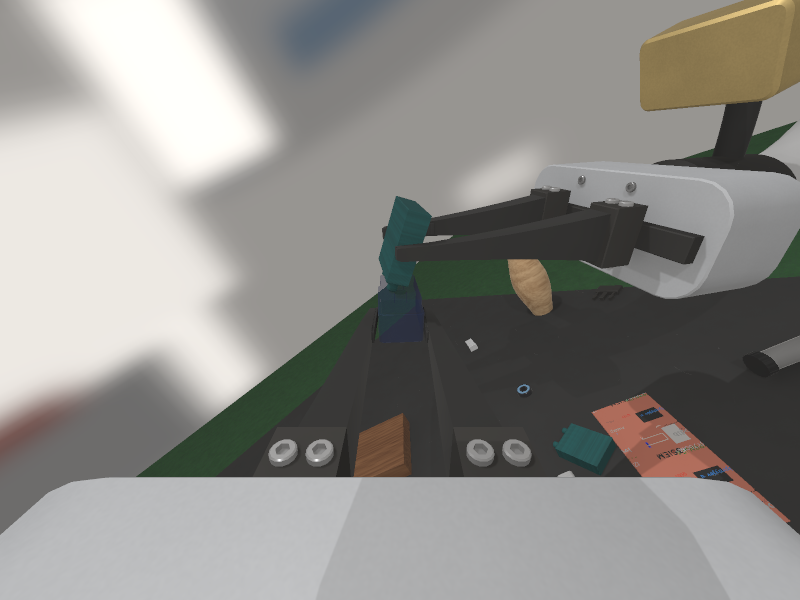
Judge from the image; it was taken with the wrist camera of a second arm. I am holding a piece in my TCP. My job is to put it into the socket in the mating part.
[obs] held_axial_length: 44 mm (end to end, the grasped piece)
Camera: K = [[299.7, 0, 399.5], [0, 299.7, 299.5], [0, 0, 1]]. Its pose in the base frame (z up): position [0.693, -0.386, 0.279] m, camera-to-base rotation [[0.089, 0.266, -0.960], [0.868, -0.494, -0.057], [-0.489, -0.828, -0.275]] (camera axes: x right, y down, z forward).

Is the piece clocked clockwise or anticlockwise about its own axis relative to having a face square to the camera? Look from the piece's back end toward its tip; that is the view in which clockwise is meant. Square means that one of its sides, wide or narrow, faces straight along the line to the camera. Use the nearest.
Anticlockwise
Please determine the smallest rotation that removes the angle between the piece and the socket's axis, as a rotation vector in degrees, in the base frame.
[16, -5, 0]
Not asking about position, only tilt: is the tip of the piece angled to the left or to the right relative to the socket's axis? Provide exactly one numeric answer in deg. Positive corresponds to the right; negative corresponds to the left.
-16.4
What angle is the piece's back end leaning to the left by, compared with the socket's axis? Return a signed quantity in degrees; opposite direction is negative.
-16.4
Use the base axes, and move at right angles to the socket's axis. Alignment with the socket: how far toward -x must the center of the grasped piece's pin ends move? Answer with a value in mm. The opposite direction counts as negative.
-2
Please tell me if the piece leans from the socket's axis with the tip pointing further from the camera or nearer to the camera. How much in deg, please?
Further, 2.9°
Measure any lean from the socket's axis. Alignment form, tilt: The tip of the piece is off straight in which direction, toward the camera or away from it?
The tip is off straight by 2.9° away from the camera.
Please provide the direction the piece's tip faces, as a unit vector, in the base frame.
[-0.20, -0.70, -0.69]
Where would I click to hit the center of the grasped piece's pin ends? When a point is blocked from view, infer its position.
(388, 282)
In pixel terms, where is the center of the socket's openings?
(399, 285)
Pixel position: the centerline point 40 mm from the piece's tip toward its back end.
(410, 212)
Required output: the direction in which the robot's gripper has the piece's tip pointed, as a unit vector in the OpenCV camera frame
[-0.29, 0.86, 0.42]
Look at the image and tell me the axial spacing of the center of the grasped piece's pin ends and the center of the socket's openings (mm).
2 mm
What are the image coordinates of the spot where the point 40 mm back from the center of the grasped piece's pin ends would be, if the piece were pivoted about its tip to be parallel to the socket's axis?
(387, 208)
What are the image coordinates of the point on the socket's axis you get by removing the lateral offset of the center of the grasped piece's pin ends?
(399, 283)
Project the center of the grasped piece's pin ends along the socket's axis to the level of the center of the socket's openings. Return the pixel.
(388, 285)
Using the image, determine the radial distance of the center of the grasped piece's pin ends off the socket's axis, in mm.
6 mm
